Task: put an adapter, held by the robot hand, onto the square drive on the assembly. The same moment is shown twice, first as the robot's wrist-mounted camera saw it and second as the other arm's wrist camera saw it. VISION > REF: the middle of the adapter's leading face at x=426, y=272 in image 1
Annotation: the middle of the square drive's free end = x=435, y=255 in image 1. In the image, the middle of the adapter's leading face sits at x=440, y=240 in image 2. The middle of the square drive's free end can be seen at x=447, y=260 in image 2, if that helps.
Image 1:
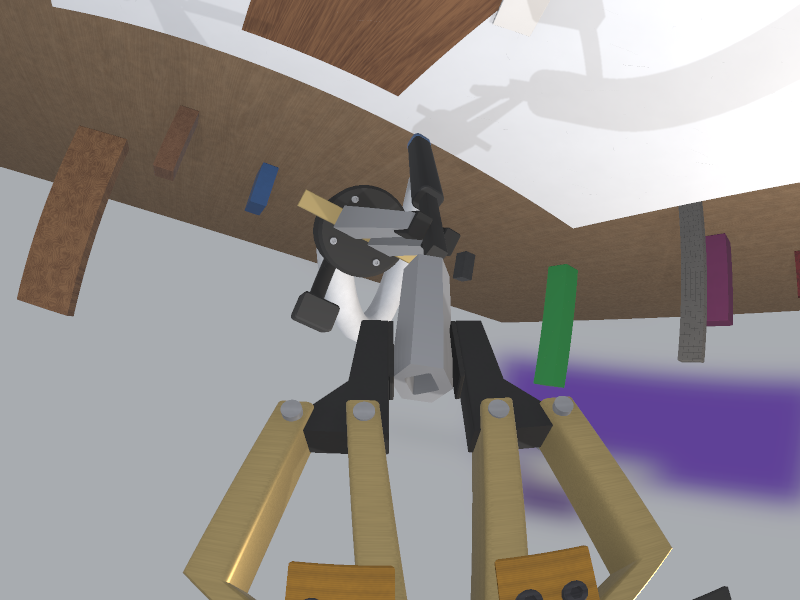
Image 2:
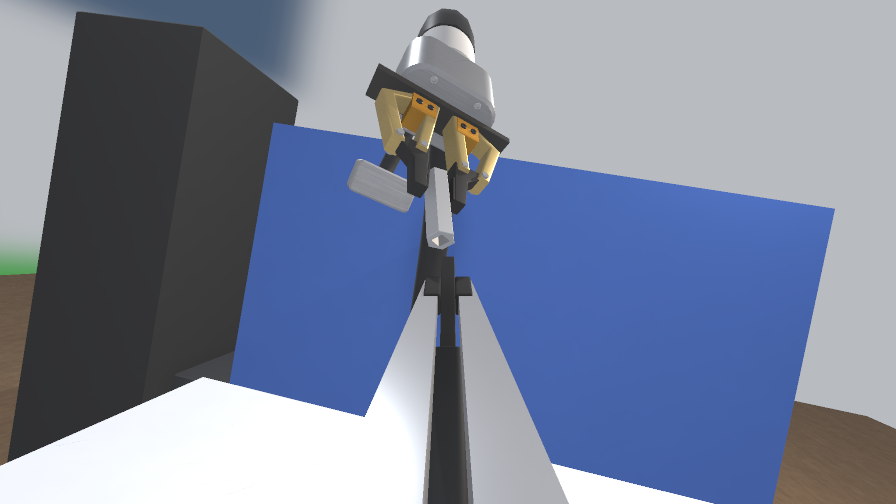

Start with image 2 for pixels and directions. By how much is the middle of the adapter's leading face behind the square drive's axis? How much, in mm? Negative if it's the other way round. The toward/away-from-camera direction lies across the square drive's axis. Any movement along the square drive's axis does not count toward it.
-2
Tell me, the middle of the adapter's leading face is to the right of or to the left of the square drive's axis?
Left
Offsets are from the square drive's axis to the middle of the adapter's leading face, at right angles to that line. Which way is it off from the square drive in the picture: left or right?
Left
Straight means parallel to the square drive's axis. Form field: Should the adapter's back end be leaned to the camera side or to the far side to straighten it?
The back end should be leaned 1.9° to the far side.
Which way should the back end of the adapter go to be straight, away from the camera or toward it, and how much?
Away from the camera, 1.9 degrees.
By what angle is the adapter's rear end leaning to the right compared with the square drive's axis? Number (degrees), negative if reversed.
-4.0
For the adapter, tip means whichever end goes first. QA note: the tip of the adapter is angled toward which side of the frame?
Right
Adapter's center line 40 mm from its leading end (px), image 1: x=422, y=361
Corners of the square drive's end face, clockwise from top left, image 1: x=433, y=244, x=448, y=253, x=438, y=265, x=423, y=257
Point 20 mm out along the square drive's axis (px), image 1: x=440, y=289
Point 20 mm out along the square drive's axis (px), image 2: x=447, y=230
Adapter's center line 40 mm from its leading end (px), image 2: x=436, y=185
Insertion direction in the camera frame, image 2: [0.00, 0.77, -0.63]
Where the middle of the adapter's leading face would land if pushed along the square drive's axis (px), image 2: x=440, y=258
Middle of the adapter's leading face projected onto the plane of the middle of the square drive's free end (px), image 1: x=424, y=253
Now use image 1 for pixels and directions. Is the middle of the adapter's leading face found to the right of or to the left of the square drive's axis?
Left
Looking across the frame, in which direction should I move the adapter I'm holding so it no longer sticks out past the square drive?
To the right.
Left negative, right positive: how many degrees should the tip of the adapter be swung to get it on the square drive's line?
-4.3°
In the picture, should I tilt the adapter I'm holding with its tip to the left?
Yes
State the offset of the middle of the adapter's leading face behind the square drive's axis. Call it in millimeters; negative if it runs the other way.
-1
